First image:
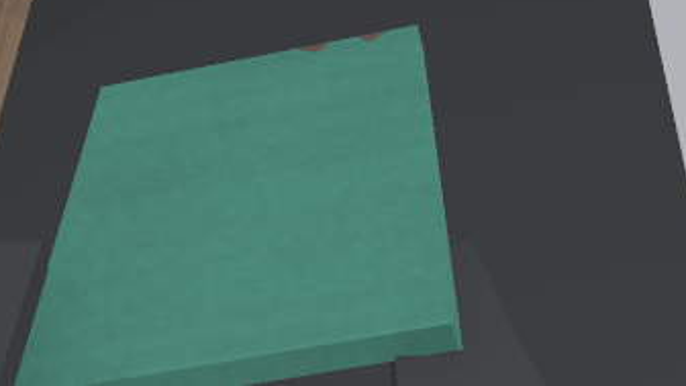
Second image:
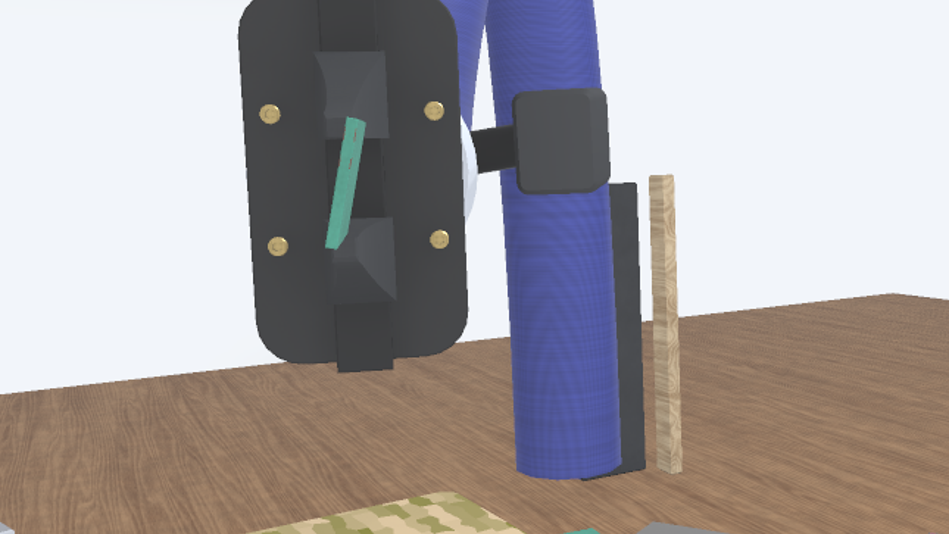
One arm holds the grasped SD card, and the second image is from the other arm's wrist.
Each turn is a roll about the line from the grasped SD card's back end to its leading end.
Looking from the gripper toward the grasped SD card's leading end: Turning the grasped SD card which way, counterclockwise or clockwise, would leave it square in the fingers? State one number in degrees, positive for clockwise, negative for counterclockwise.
12
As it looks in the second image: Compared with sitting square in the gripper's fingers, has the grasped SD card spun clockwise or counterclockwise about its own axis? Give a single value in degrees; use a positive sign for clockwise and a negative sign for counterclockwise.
12
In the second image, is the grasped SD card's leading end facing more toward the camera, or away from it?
toward
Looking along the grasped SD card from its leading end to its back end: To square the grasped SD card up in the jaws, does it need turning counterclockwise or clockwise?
counterclockwise
